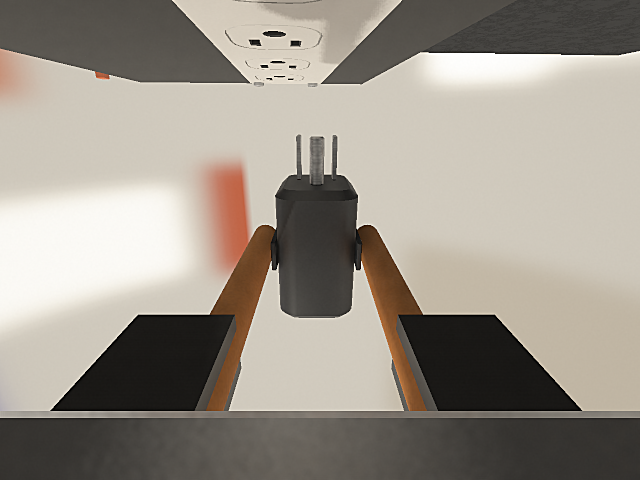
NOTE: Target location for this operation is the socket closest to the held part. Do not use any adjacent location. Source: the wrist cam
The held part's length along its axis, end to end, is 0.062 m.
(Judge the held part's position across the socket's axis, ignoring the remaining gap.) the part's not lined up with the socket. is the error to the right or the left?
to the right

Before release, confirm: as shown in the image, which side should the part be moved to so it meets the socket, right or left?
Left

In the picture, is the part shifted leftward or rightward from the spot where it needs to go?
It's shifted rightward.
